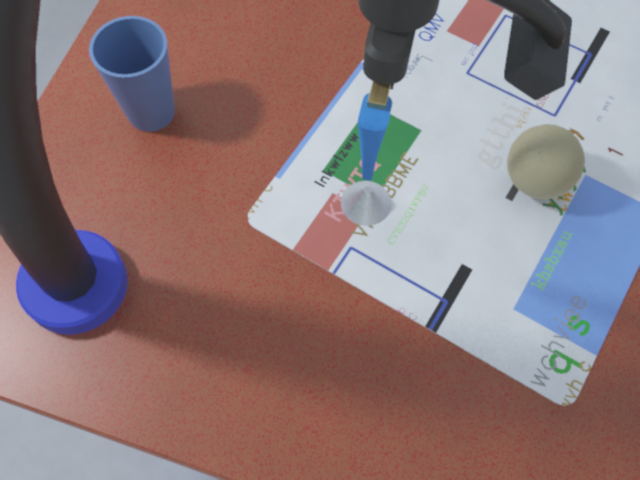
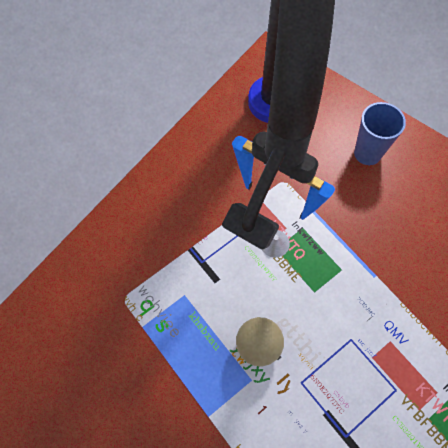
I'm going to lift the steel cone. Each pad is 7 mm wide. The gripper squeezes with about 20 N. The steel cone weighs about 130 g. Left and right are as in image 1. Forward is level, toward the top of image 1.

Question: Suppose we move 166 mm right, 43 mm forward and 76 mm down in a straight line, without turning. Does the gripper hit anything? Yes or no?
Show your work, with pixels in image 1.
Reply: Path of the gripper's tip: (378, 130) to (560, 138)
Height above the table: 139 mm to 63 mm
Nothing is in the way.
Answer: No
